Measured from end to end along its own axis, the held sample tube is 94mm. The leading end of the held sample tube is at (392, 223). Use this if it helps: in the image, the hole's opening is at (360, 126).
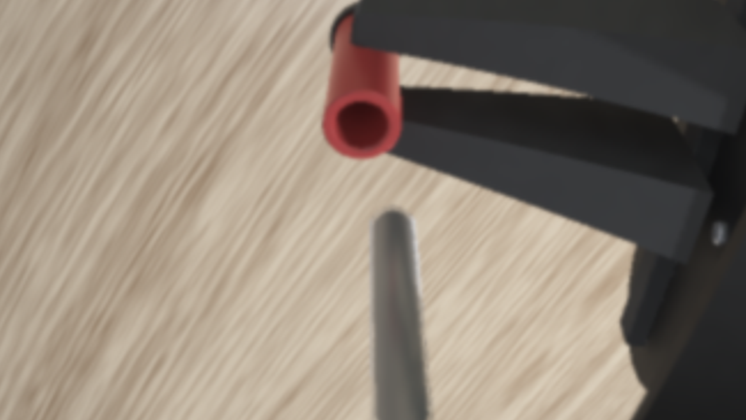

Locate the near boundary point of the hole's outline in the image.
(361, 102)

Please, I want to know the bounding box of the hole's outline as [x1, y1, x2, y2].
[333, 102, 388, 150]

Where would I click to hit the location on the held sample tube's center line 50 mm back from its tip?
(401, 404)

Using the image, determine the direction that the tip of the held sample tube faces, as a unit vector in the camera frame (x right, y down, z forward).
[-0.12, -0.60, 0.79]

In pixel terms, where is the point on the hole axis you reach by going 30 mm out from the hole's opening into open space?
(355, 217)

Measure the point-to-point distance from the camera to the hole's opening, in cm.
15.1 cm

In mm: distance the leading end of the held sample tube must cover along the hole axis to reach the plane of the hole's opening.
3 mm

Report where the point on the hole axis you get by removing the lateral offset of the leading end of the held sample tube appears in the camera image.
(360, 133)

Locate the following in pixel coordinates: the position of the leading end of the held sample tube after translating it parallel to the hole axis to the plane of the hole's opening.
(392, 216)

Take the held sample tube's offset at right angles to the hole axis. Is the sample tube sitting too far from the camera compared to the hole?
Yes

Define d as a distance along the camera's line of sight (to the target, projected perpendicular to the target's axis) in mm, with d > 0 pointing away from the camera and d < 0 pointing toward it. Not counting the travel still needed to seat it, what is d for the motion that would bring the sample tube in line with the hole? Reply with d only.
-19

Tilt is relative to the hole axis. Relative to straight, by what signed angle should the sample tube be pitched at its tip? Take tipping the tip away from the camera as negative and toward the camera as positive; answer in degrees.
+3°

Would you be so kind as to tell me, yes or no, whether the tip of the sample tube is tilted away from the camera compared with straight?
Yes

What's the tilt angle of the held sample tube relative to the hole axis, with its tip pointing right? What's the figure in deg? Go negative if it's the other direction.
-1

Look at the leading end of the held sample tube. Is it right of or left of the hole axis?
Right

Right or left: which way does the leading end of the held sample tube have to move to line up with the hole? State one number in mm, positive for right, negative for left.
-6
